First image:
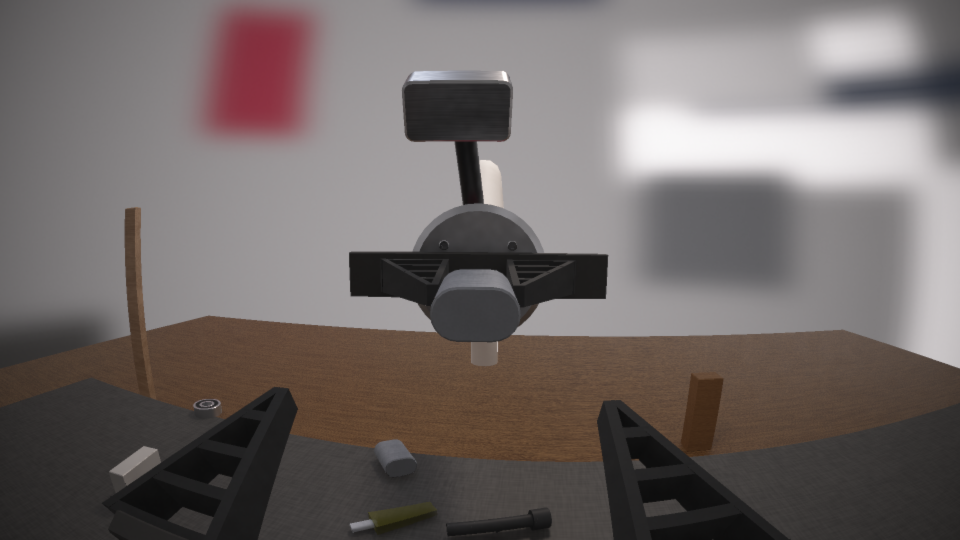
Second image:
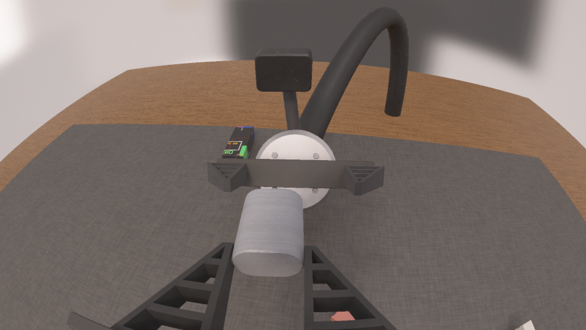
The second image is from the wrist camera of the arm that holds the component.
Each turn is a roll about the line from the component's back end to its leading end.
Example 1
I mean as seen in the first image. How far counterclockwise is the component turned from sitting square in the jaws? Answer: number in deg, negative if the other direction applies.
0.0

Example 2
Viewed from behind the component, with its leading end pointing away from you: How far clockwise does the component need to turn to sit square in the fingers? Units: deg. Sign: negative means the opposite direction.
0.0
